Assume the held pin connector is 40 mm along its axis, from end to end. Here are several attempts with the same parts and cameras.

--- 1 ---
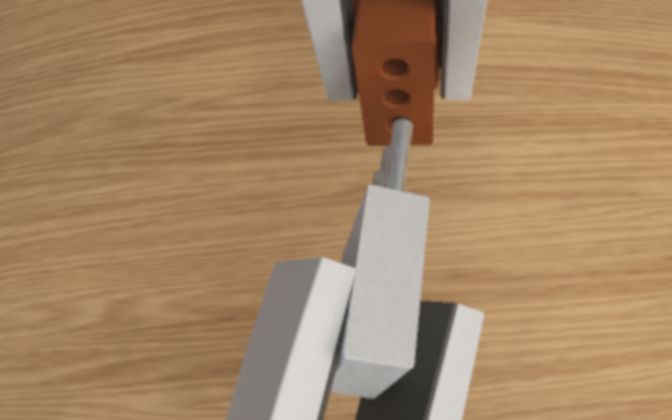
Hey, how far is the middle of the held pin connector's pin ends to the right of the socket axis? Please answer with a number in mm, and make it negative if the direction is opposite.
-0.6
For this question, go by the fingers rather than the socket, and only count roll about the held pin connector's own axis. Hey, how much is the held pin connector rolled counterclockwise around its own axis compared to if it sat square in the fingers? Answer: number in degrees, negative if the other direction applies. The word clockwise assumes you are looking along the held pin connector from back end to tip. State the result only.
+19
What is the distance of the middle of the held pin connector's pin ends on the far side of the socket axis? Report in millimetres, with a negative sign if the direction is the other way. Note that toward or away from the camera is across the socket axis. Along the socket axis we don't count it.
+0.3
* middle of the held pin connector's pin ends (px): (391, 151)
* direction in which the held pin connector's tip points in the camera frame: [0.09, -0.94, 0.33]

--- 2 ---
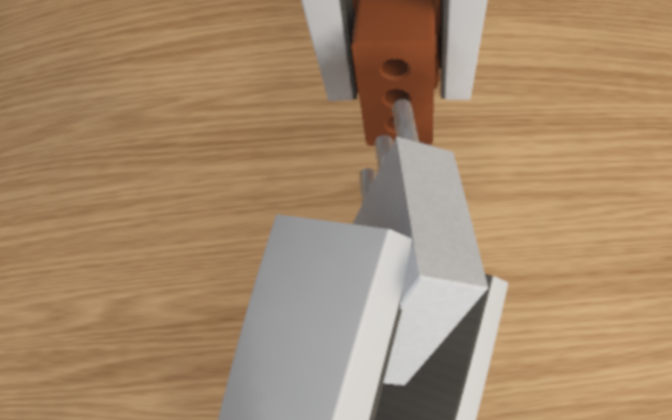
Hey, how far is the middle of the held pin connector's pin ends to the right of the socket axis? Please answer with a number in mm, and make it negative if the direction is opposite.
-2.0
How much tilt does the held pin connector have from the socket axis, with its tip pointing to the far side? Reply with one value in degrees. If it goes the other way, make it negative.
+15
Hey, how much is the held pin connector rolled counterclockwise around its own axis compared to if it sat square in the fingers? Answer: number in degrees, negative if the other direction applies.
+27
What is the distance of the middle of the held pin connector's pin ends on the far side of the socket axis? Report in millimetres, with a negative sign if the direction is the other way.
+0.2
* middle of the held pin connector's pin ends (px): (383, 142)
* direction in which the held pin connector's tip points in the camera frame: [-0.13, -0.82, 0.55]

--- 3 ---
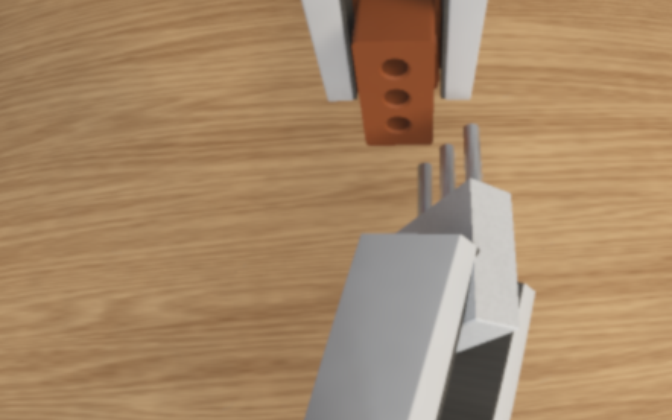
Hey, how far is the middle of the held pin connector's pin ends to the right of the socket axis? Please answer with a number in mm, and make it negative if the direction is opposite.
+9.7
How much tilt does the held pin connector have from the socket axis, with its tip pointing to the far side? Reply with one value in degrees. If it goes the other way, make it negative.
0
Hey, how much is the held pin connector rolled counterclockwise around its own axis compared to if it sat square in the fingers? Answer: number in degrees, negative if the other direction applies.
+23
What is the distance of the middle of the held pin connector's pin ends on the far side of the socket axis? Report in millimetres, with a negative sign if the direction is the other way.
+12.4
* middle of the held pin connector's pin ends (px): (446, 148)
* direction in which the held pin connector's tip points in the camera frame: [0.00, -0.95, 0.33]

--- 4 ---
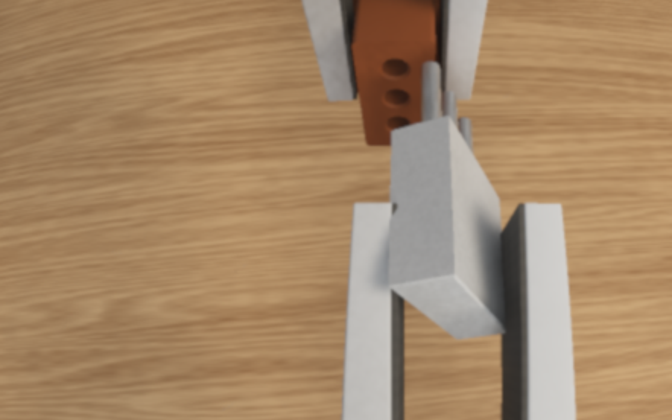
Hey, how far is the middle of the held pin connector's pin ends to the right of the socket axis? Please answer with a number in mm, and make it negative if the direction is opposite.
+9.2
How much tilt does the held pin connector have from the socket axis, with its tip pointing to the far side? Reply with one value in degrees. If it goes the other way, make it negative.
+1
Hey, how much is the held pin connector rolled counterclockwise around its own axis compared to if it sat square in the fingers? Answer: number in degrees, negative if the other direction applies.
+23
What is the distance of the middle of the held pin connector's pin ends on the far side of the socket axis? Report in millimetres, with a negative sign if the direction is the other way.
-3.9
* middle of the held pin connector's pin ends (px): (447, 96)
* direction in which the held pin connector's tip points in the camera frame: [-0.01, -0.94, 0.34]

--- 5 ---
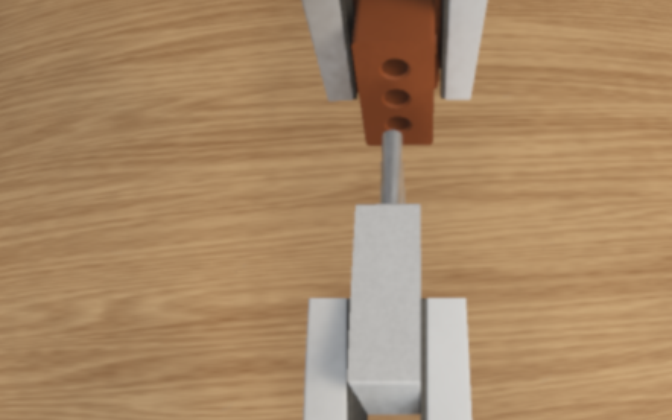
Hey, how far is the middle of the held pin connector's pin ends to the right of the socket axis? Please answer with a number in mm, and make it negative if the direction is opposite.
0.0
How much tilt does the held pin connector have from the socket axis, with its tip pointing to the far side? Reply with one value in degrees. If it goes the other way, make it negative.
0
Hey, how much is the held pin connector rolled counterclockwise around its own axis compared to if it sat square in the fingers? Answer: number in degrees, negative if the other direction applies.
0
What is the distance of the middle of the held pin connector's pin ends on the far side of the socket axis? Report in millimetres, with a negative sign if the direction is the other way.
0.0
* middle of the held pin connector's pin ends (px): (394, 164)
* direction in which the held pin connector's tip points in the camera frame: [0.00, -0.94, 0.33]

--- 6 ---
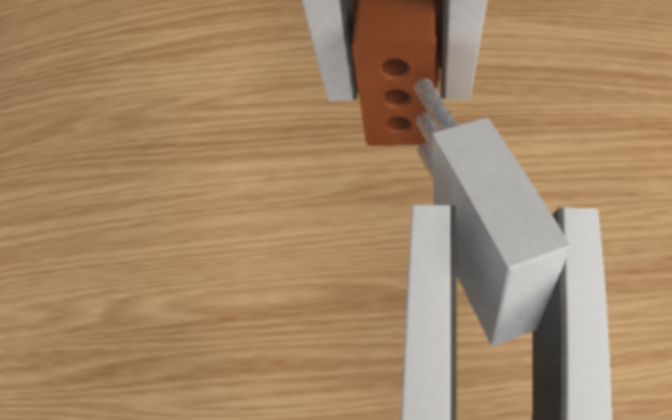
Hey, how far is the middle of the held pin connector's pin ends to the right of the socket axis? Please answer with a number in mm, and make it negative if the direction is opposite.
+5.0
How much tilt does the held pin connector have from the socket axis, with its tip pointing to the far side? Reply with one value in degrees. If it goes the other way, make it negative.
+8
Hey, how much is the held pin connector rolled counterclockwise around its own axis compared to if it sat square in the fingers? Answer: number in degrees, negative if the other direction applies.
+1
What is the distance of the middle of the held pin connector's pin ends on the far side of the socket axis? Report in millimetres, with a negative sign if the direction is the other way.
+0.1
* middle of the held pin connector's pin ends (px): (423, 118)
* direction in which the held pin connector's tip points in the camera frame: [-0.37, -0.83, 0.42]

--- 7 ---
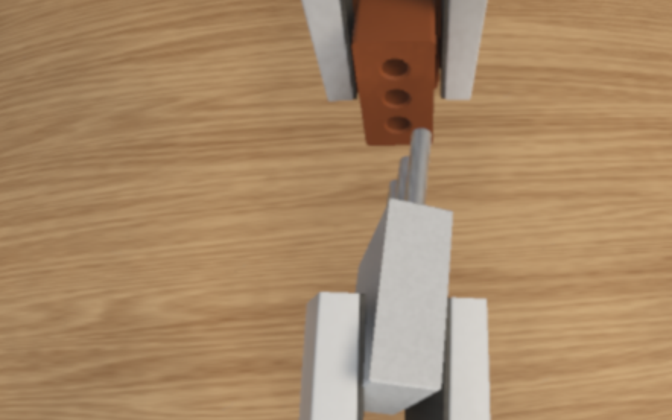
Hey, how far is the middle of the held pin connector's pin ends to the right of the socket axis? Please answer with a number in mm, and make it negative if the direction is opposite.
+2.4
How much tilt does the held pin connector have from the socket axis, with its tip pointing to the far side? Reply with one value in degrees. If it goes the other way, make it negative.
0
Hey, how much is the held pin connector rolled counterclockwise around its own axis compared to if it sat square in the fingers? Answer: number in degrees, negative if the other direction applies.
0
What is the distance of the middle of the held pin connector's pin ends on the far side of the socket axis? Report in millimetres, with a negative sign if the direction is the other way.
-1.3
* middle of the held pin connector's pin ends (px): (408, 161)
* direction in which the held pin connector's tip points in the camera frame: [0.08, -0.94, 0.33]
